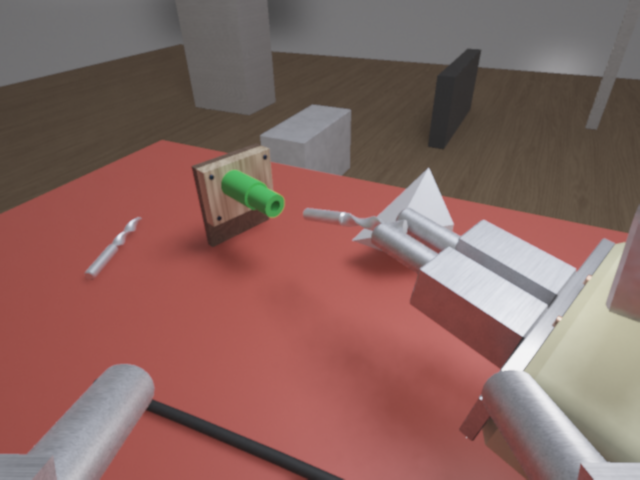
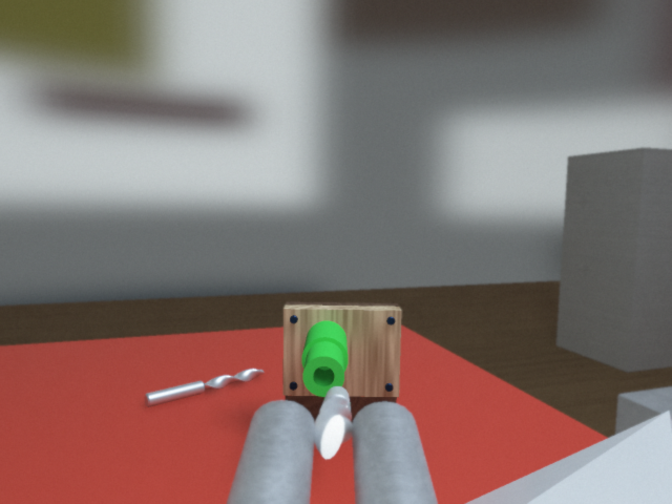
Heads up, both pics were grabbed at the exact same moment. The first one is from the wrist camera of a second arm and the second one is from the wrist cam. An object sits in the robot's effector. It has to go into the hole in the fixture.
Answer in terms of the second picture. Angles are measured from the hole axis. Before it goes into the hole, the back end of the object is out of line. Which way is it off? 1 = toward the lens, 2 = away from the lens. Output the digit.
1
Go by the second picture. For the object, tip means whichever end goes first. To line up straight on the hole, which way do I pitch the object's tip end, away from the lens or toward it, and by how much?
Toward the lens, 17°
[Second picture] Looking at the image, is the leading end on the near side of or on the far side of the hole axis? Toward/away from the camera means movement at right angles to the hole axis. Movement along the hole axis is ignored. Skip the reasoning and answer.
Near side
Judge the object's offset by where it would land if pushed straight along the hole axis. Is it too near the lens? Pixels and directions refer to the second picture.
Yes
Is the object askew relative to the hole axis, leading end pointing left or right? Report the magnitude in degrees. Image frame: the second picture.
1° right
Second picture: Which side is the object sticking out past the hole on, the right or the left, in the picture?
right
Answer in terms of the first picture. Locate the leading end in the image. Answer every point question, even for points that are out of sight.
(306, 214)
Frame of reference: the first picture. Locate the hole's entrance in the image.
(275, 206)
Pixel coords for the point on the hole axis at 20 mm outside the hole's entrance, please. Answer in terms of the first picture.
(294, 216)
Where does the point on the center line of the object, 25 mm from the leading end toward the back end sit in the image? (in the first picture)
(331, 217)
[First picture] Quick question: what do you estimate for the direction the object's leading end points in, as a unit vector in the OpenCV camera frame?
[-0.65, -0.13, 0.75]
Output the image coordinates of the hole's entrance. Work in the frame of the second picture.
(323, 376)
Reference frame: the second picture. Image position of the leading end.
(337, 398)
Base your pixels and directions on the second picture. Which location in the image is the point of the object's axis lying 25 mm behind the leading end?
(336, 405)
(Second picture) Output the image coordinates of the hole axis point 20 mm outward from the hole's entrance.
(322, 395)
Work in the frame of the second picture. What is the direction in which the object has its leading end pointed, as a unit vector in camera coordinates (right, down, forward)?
[0.01, 0.21, 0.98]
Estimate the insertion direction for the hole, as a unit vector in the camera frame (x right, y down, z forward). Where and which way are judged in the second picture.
[0.00, -0.10, 1.00]
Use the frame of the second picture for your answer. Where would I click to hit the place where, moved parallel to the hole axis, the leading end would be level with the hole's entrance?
(337, 372)
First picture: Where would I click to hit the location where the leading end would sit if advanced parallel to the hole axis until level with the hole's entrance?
(281, 200)
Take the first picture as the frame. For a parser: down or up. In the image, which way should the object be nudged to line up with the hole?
down
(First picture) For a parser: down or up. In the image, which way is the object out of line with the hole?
up
